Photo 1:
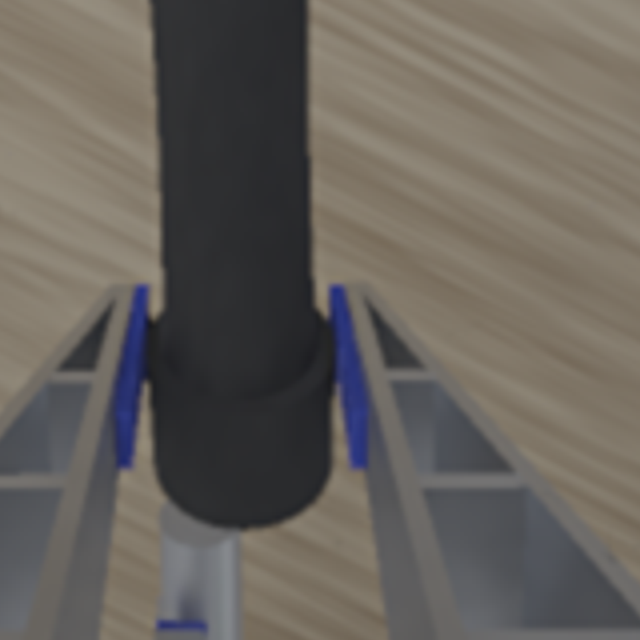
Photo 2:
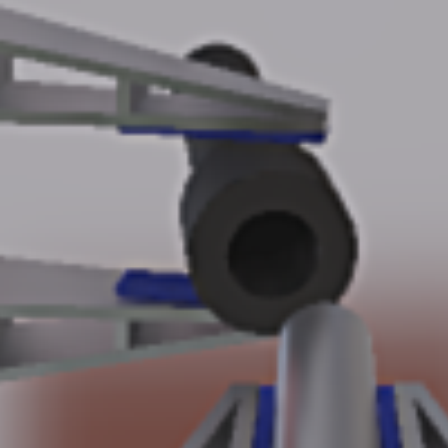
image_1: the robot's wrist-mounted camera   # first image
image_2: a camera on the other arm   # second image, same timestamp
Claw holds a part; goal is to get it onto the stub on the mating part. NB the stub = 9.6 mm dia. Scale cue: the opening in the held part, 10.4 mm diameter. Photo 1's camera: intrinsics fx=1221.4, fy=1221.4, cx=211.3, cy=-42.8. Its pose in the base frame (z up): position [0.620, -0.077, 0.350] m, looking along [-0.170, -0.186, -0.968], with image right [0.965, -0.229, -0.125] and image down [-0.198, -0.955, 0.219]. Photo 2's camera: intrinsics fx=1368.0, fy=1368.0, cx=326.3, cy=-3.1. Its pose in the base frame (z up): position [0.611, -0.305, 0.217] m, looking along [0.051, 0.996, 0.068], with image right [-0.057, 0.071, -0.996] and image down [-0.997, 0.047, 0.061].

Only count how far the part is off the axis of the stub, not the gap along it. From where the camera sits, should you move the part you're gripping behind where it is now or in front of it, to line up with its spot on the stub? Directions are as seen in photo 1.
Behind
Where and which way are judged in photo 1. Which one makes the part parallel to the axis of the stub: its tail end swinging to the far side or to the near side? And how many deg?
Far side, 9°
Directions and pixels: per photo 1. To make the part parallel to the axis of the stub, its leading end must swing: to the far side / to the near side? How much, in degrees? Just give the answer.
Near side, 9°
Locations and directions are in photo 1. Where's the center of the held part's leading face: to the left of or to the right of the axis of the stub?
Right
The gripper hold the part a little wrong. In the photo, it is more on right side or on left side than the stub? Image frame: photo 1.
Right side
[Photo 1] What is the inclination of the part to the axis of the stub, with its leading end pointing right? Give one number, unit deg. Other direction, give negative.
1
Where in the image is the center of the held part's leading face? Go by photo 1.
(243, 456)
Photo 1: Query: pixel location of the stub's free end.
(200, 516)
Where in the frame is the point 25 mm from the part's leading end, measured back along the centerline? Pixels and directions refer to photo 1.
(237, 268)
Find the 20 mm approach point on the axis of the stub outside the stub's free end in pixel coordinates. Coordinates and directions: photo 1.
(197, 364)
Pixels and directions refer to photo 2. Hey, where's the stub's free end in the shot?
(325, 347)
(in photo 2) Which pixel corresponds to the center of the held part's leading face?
(273, 254)
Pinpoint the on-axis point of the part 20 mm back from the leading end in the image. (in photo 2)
(254, 199)
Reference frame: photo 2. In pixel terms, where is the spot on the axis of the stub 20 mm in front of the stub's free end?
(324, 274)
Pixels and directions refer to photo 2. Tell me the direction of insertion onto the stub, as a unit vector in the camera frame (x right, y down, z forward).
[0.01, 0.18, -0.98]
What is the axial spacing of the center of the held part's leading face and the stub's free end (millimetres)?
12.8 mm
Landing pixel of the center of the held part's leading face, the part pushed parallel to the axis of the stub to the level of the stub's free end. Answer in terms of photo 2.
(269, 299)
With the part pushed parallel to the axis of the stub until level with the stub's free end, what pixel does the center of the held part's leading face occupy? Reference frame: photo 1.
(244, 555)
